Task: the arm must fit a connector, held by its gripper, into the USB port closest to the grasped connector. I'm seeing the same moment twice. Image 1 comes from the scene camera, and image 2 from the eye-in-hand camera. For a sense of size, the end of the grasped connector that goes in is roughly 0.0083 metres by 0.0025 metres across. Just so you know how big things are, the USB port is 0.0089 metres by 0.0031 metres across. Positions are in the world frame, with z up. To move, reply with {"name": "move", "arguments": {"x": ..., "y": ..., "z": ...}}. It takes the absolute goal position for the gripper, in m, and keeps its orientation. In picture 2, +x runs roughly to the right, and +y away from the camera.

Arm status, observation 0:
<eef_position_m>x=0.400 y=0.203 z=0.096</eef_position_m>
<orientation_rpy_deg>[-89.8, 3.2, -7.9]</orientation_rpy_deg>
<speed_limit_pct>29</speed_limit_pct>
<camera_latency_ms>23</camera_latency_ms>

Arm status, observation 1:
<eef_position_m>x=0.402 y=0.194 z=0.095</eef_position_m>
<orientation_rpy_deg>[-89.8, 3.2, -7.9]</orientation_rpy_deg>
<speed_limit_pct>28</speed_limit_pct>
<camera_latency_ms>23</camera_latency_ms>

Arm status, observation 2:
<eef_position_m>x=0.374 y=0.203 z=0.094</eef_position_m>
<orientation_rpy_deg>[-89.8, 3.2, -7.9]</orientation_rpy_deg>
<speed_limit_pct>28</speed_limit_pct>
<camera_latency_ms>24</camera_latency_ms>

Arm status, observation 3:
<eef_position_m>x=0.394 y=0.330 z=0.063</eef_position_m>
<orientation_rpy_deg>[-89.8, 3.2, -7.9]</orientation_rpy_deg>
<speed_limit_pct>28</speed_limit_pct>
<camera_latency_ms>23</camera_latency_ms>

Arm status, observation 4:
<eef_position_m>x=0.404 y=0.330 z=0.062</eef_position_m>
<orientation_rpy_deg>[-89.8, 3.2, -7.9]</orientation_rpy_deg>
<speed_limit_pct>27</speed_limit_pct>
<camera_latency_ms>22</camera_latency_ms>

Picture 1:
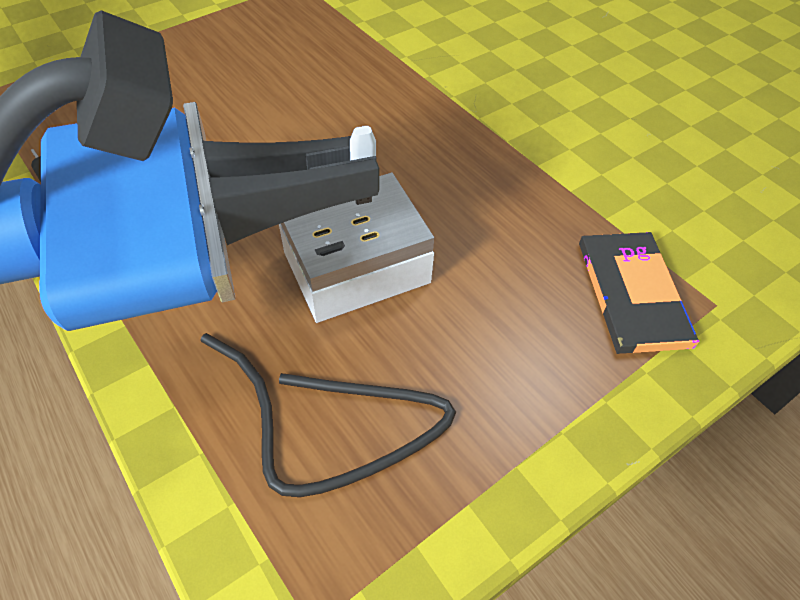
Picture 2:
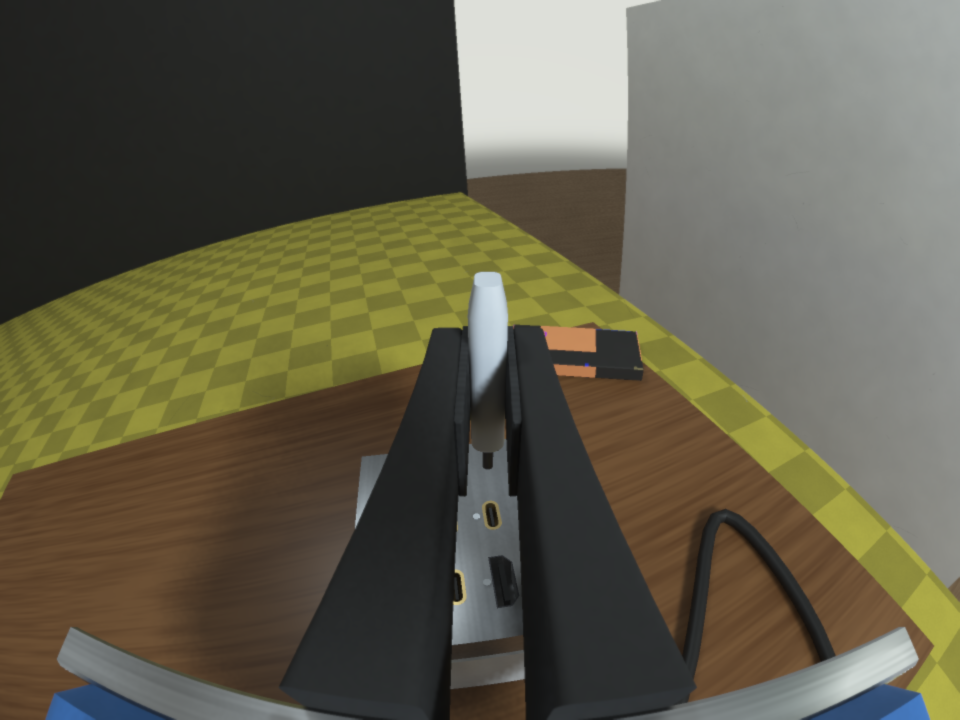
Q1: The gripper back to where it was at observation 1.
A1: {"name": "move", "arguments": {"x": 0.402, "y": 0.194, "z": 0.095}}

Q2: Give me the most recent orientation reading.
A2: [-89.8, 3.2, -7.9]

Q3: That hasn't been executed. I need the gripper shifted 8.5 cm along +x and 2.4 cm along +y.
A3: {"name": "move", "arguments": {"x": 0.489, "y": 0.354, "z": 0.062}}

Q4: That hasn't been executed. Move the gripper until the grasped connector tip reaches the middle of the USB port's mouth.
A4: {"name": "move", "arguments": {"x": 0.404, "y": 0.333, "z": 0.036}}
